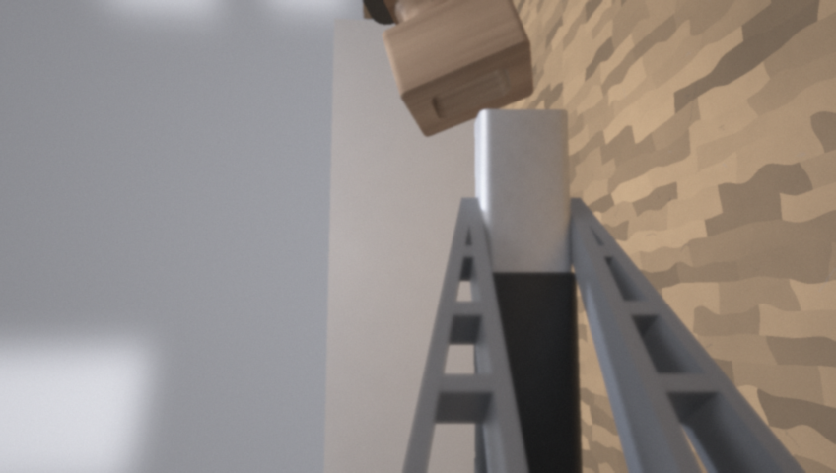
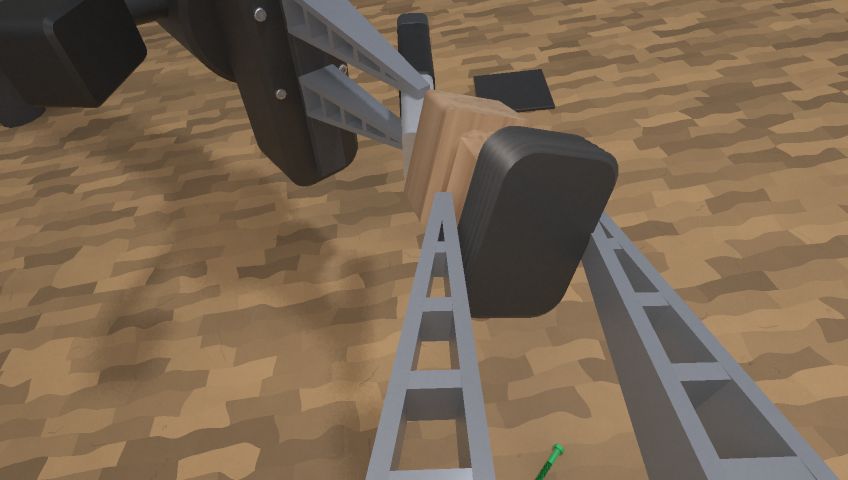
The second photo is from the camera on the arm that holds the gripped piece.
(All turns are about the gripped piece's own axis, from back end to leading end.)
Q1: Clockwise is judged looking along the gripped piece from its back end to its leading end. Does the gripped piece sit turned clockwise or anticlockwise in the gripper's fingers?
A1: clockwise
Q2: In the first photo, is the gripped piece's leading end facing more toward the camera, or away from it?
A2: toward
